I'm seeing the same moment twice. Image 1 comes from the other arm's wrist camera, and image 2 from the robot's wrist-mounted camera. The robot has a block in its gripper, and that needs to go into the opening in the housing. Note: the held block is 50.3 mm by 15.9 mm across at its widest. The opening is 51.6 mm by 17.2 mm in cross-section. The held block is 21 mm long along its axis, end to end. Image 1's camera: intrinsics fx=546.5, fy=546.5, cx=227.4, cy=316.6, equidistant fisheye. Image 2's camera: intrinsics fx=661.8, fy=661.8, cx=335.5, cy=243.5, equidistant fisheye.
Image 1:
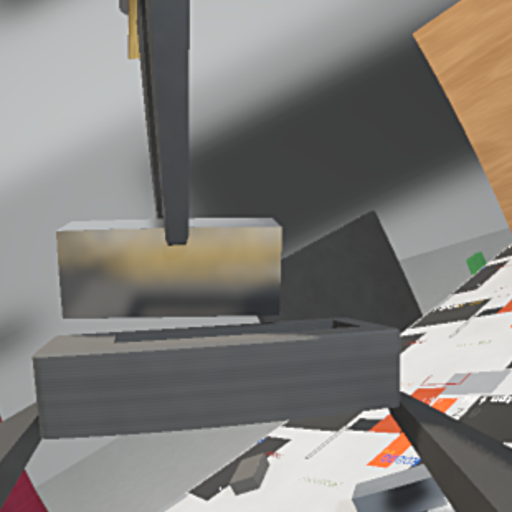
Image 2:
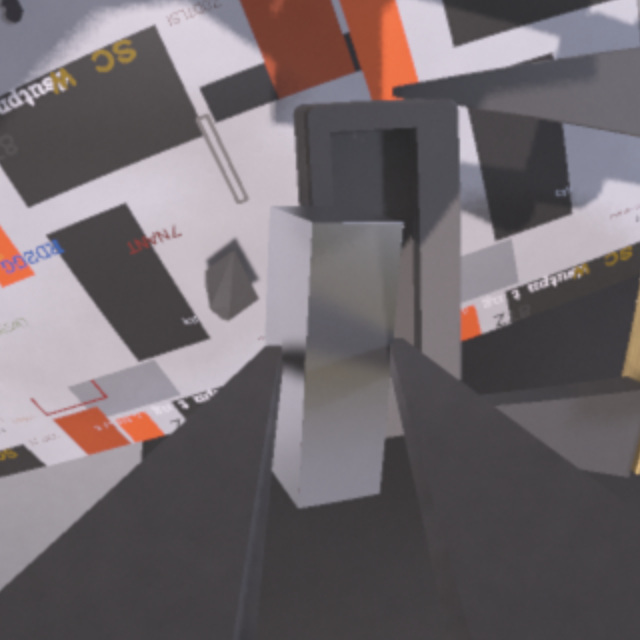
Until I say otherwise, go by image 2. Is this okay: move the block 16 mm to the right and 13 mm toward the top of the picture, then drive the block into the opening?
Not yet. Tilt the block's rear end 12.8° to the left, pivoting on its leading end. Roll it 7.0° anticlockwise, as seen from its rear end. Then make that move, and push it straight in.
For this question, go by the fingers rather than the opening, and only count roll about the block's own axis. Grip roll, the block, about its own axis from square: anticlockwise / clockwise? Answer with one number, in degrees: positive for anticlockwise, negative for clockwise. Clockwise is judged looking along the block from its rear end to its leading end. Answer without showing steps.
-6.8
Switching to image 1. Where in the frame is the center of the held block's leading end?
x=171, y=307
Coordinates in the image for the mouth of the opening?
x=235, y=330
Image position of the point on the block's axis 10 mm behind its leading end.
x=170, y=267
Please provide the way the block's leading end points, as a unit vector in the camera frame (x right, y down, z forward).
[0.00, 0.95, 0.30]
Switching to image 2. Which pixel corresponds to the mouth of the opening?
x=379, y=259
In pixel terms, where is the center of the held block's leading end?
x=304, y=335
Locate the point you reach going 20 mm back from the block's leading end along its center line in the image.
x=347, y=371
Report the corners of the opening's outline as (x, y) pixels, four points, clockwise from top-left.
x=330, y=132, x=416, y=127, x=422, y=372, x=343, y=383
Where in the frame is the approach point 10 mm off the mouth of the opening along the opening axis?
x=393, y=272
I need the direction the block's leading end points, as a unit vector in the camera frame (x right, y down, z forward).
[-0.41, -0.18, 0.90]
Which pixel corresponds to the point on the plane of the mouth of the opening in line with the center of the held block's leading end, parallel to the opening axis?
x=300, y=327
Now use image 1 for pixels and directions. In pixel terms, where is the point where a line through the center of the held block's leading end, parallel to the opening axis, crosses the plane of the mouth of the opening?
x=172, y=326
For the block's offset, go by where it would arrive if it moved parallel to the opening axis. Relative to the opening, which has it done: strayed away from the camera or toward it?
away
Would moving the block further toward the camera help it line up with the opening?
Yes
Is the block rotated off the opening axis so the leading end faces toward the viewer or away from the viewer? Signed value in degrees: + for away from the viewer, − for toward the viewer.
12.7
